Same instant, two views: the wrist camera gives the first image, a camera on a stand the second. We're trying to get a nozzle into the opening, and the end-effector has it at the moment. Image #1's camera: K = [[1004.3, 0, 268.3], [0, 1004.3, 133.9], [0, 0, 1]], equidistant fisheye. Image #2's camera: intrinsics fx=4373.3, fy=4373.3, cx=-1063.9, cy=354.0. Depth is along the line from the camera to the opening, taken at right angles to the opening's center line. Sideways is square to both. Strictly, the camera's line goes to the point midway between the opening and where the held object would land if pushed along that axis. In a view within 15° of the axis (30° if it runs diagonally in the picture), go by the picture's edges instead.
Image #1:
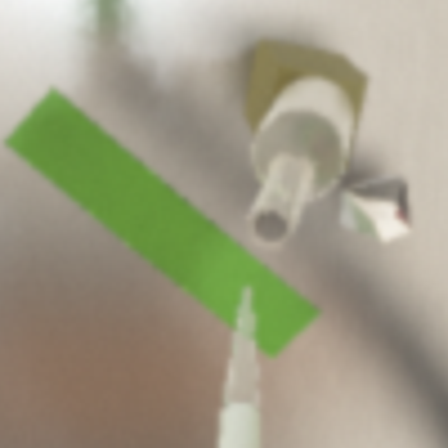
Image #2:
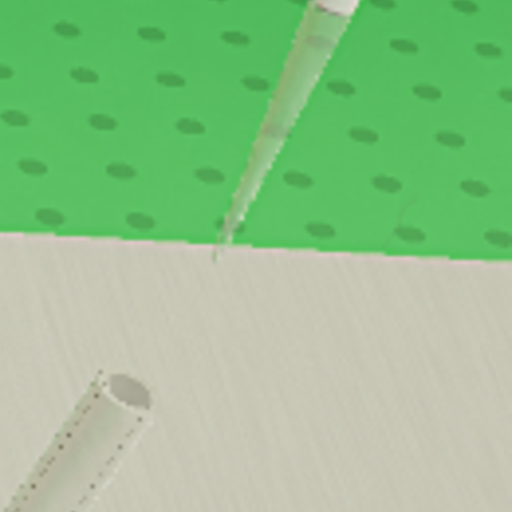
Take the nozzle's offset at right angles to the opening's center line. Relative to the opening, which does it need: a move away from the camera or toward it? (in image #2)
toward
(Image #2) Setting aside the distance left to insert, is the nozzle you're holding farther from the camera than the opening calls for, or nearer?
Farther
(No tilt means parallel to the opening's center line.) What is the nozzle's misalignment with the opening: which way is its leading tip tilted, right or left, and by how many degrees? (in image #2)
Right, 9 degrees
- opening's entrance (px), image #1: (270, 227)
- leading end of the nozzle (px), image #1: (246, 288)
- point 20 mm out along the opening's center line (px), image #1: (257, 259)
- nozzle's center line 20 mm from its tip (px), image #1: (244, 341)
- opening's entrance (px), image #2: (129, 391)
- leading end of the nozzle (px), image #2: (213, 261)
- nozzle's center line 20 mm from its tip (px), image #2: (267, 144)
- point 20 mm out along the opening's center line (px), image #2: (199, 290)
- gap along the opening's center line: 21.9 mm
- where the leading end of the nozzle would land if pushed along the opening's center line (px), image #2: (136, 371)
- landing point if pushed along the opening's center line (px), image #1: (261, 250)
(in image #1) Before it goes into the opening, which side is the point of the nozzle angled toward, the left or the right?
It's angled toward the left.
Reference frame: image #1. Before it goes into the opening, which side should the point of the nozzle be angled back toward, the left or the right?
It should be angled back toward the right.
